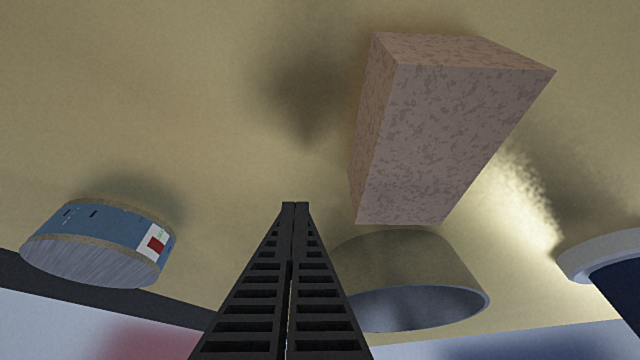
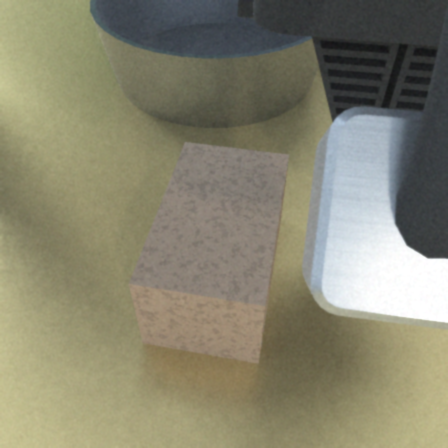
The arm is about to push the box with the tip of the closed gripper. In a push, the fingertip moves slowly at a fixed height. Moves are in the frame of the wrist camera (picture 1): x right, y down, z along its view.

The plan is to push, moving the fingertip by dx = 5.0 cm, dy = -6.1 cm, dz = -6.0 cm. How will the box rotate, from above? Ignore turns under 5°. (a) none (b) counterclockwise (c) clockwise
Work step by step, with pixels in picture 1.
The push goes from (296, 213) to (455, 22).
In picture 1, it goes mostly up.
The center of mass is at (411, 141). Projected to the push's height, it's at (422, 164).
The push's line passes left of the center of mass.
Pushing up, left of the center of mass, turns it clockwise.
Answer: c

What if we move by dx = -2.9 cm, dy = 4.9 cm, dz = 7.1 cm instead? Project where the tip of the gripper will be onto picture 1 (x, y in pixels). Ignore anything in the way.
(272, 257)

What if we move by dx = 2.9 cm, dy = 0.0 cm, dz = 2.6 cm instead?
(345, 207)

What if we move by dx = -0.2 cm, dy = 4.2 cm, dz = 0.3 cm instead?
(293, 286)

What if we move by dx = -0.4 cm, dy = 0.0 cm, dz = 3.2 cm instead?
(295, 206)
